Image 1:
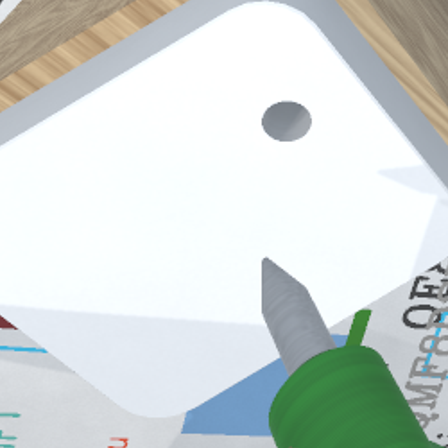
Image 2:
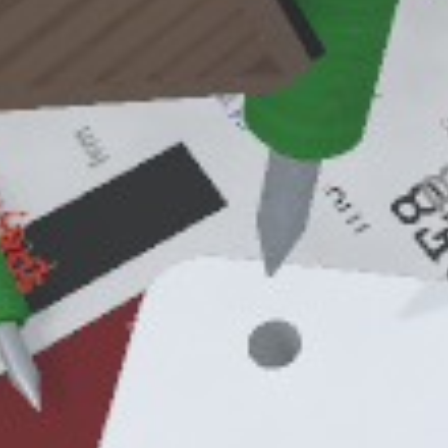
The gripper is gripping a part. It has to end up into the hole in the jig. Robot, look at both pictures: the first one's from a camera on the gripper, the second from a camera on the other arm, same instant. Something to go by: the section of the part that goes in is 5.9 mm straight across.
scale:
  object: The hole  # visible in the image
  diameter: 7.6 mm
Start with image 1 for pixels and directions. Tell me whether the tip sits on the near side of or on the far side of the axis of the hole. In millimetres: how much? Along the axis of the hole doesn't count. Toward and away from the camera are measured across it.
far side, 4.5 mm
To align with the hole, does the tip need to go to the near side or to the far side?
near side
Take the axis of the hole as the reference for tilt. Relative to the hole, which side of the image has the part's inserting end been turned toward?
Left
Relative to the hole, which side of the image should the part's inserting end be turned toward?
Right
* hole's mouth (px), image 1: (286, 121)
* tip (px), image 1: (265, 260)
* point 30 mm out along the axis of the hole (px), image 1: (267, 246)
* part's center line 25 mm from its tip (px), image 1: (330, 398)
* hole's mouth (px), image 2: (274, 344)
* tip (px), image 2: (269, 274)
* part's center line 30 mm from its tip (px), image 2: (312, 79)
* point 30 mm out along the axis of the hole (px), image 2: (244, 238)
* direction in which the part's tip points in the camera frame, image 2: [-0.27, 0.72, 0.64]
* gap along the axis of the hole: 27.2 mm
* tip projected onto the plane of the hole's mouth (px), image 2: (293, 366)
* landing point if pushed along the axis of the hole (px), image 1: (283, 145)
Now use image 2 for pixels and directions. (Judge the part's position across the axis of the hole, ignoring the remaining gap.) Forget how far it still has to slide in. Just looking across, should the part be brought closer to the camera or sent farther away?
farther away
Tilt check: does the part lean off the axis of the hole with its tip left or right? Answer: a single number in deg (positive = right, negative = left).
-18
